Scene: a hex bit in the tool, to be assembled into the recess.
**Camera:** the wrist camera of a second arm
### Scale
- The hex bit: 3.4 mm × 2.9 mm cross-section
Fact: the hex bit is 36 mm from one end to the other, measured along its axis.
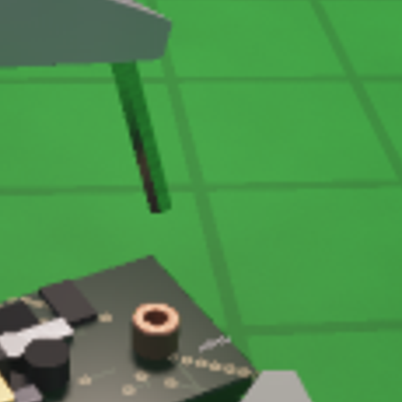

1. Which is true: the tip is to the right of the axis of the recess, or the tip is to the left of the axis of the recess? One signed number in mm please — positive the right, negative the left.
0
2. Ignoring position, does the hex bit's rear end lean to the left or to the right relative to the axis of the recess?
Left
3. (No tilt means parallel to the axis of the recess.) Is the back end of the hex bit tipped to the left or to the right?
left
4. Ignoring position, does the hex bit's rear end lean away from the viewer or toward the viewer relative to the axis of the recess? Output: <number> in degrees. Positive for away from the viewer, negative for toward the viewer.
-1
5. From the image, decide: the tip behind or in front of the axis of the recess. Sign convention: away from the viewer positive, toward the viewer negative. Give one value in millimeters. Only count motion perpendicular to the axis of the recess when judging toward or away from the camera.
0
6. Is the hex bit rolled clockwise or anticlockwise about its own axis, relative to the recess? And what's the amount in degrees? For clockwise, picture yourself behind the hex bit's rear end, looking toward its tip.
Hard to tell from this view: probably between 44° clockwise and 10° anticlockwise. I'd look again from closer, or from another side.
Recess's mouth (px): (156, 317)
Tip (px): (161, 207)
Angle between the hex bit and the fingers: 57°
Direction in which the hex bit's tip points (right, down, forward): [0.20, 0.70, 0.68]
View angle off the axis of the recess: 49°
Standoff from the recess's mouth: 19 mm
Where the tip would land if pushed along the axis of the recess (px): (153, 315)
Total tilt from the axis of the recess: 15°
